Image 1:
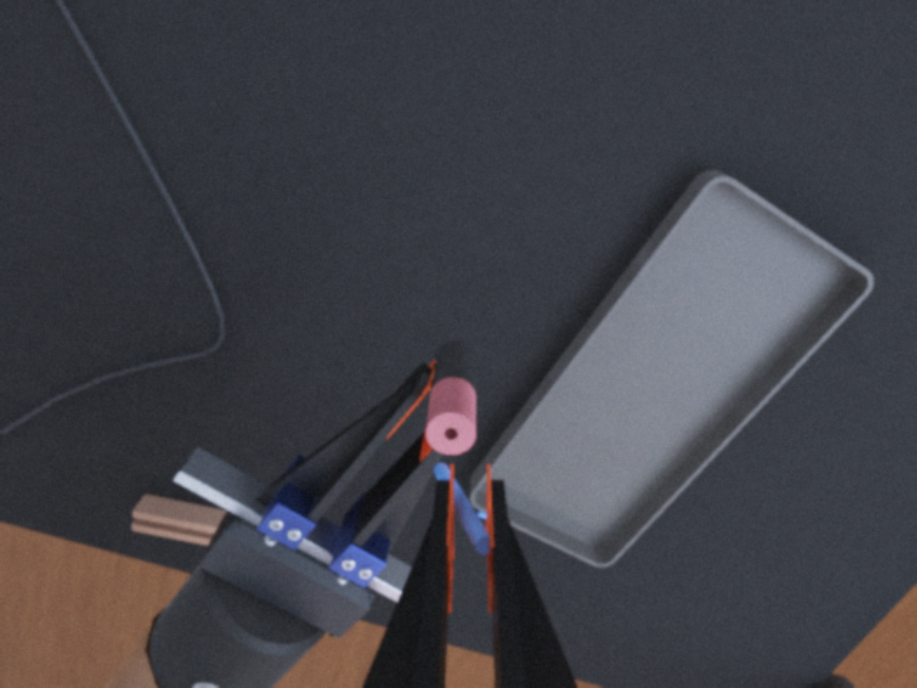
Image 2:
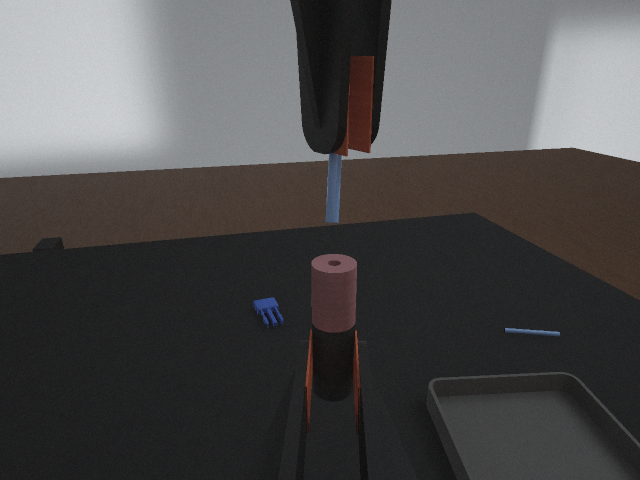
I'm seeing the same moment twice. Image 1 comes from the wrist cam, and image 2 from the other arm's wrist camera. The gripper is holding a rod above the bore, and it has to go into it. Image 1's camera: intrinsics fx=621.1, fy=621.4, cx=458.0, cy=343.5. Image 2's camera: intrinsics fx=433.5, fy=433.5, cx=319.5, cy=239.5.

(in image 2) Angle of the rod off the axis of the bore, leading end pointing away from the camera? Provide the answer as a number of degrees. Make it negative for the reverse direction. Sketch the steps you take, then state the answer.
If it were straight, the rod would be seen about 71° from end-on
It's seen about 92° from end-on
Its tail end leans 92 - 71 = 21° away from the camera, so its leading end points towards the camera
Answer: -21
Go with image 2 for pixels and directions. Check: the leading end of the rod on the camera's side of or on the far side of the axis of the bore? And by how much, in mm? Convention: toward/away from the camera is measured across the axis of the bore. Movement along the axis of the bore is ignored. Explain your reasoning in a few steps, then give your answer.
Image 2: leading end at (332, 222), bore at (334, 263)
Image 1: leading end at (440, 469), bore at (451, 434)
Let g be the gap along the axis, d the offset away from image 2's camera, and s the offset to the right in image 2
s ≈ -0.8 mm
In image 2 it looks 12.8 mm out along the axis: 0.91 g + 0.42 d = 12.8
In image 1 it looks 10.4 mm out along the axis: 0.55 g - 0.69 d + 0.46 s = 10.4
Solving: g = 15.5 mm, d = -3.2 mm
Answer: 3.2 mm to the camera's side
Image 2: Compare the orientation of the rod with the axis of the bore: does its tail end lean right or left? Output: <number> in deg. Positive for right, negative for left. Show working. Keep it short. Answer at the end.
Leading end at (332, 222)
20 mm back along its center line: (335, 159)
If it were straight, that would be at (332, 159)
The difference has a component of 2.5 px right
At about 3.24 px/mm, that's 2.5 / 3.24 = 0.8 mm
Its tail end leans asin(0.8 / 20) = 2° that way, so its leading end points left
Answer: 2
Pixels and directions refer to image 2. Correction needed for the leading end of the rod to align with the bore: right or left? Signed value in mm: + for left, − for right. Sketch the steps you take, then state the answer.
Leading end at (332, 222), bore at (334, 263)
Gap along the axis ≈ 15.6 mm
Pushed straight in, it lands at (331, 266)
Its miss has a component of 2.5 px left
Scale that way ≈ 2.99 px/mm
Offset = 2.5 / 2.99 = 0.8 mm
Answer: -0.8
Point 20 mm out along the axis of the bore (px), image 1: (448, 473)
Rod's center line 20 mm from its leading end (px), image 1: (456, 497)
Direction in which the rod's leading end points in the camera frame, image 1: [-0.23, -0.16, 0.96]
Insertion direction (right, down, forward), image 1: [0.02, -0.43, 0.90]
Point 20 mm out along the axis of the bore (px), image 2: (334, 206)
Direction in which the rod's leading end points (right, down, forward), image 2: [-0.05, 1.00, 0.01]
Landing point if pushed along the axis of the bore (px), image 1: (443, 439)
